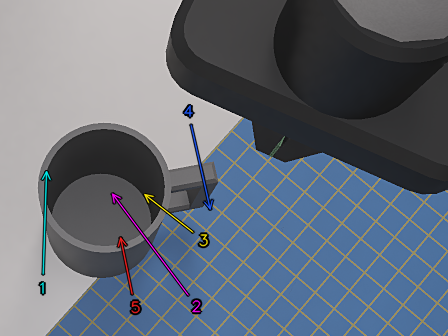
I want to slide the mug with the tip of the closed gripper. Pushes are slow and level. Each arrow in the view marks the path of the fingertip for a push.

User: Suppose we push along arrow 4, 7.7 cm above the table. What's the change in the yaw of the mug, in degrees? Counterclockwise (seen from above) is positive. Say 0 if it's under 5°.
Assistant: -30
